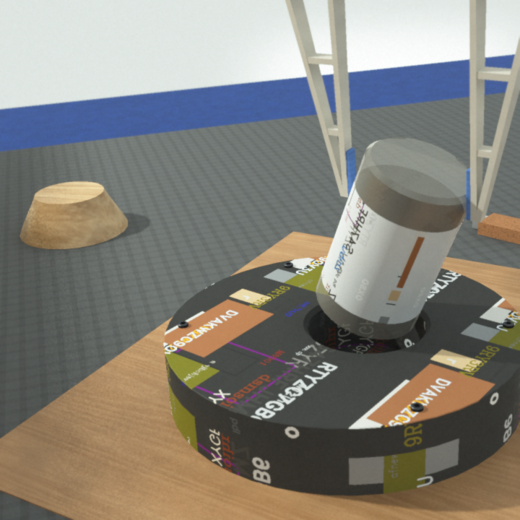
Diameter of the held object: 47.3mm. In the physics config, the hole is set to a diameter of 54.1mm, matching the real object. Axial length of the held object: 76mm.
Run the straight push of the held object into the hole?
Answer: No. Tilt the held object's back end 18° left and 13° away from the camera, pivoting on its leading end. Then slide it straight in.
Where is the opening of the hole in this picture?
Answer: x=366, y=322
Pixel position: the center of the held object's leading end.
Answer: x=365, y=305
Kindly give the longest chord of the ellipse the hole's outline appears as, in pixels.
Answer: 118
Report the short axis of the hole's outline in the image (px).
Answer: 55
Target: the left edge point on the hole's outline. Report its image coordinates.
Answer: x=307, y=322
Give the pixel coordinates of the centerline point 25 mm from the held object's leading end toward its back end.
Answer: x=382, y=263
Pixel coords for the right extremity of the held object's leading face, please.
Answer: x=410, y=317
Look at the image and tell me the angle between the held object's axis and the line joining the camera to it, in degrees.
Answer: 53
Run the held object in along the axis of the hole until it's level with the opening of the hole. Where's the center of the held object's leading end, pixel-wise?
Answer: x=365, y=321
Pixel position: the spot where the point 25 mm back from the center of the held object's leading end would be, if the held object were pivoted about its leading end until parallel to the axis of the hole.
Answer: x=364, y=255
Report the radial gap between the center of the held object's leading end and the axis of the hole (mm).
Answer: 0.7
